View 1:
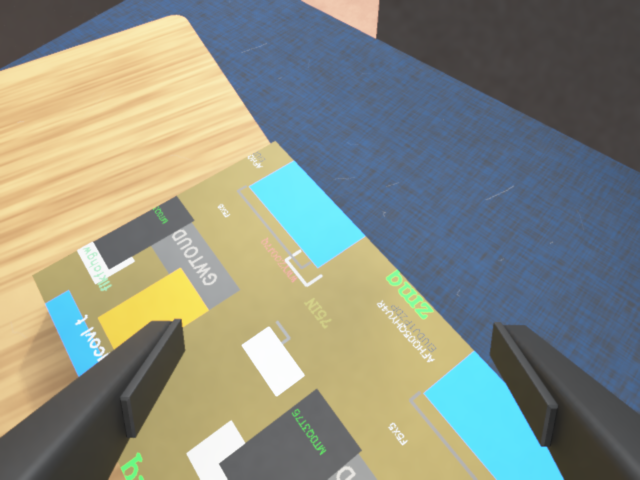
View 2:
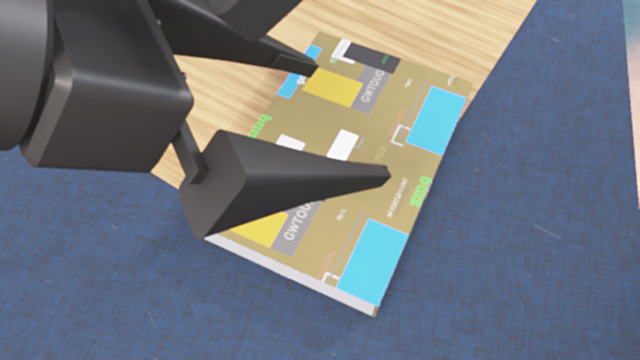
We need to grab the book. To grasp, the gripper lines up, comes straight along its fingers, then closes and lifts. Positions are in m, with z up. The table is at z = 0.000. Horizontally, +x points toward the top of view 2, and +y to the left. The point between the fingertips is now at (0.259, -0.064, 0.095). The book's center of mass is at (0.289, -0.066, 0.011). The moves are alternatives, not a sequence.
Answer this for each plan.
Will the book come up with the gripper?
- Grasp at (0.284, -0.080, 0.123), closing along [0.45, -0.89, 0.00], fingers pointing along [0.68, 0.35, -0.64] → No
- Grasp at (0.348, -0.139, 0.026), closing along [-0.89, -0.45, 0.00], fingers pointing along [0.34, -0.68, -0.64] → No
